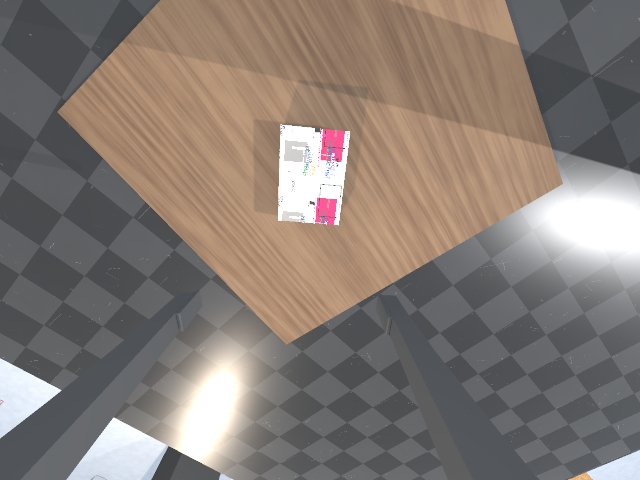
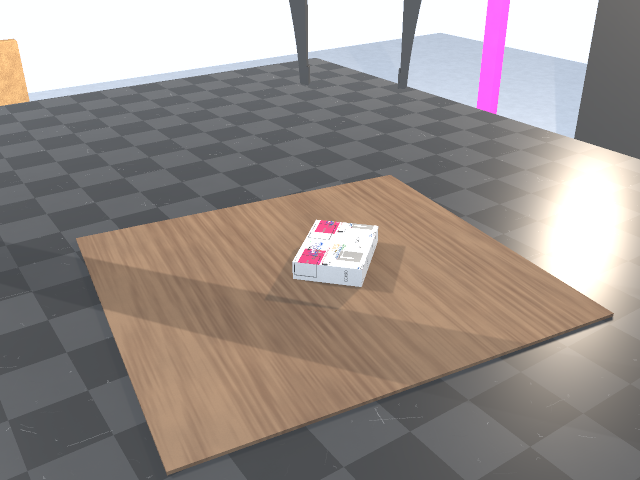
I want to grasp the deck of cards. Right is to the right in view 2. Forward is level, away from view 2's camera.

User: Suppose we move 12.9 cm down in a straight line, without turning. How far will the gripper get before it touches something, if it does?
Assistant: All the way
